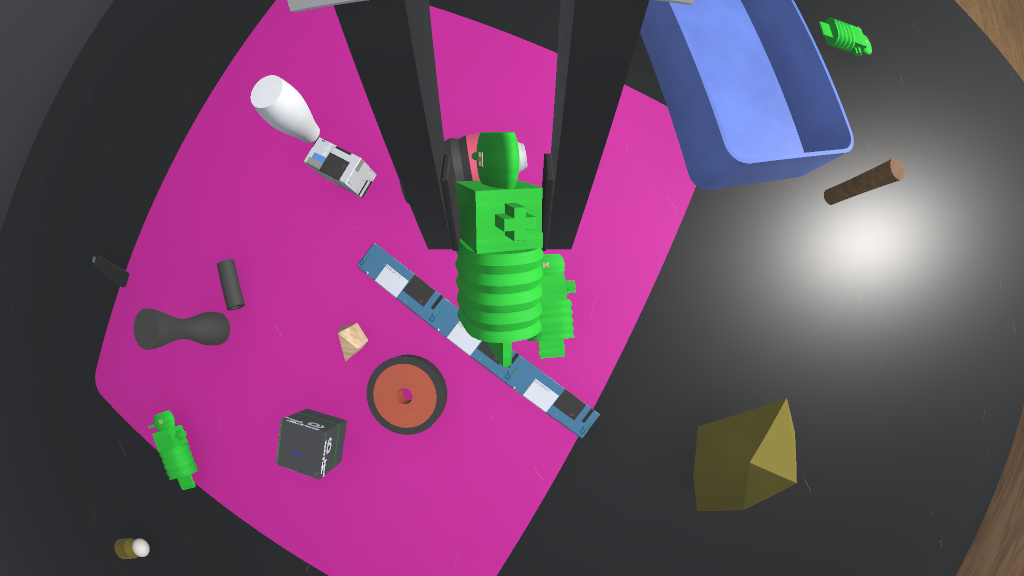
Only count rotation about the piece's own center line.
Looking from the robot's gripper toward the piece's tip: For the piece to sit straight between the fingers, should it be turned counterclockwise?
no
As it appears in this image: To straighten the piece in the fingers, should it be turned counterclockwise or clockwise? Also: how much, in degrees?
20° clockwise
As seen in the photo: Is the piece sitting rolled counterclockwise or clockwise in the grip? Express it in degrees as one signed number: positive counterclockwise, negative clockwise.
20
